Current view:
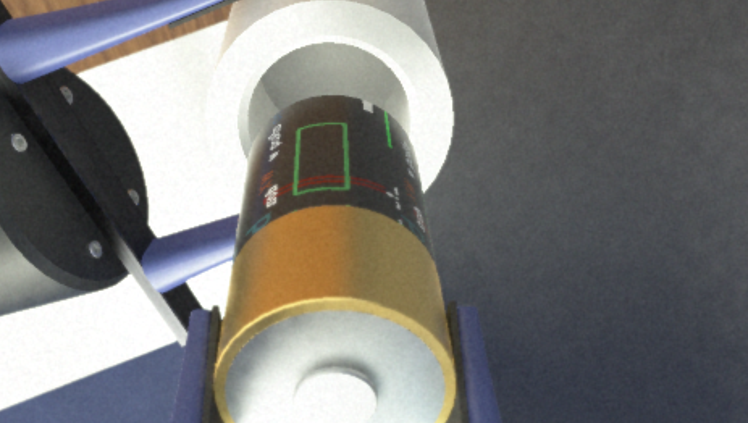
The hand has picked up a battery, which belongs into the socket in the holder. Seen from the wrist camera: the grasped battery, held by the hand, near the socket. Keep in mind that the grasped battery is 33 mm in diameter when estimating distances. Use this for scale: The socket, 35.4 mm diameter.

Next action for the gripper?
It's lined up and straight, so push it straight in.
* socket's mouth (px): [329, 128]
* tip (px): [332, 176]
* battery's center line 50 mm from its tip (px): [334, 344]
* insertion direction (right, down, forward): [-0.01, -0.65, 0.76]
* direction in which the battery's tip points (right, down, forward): [-0.01, -0.66, 0.75]
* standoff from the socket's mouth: 22.6 mm
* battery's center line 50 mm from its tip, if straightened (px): [334, 343]
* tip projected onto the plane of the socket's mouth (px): [331, 125]
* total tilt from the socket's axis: 0 degrees
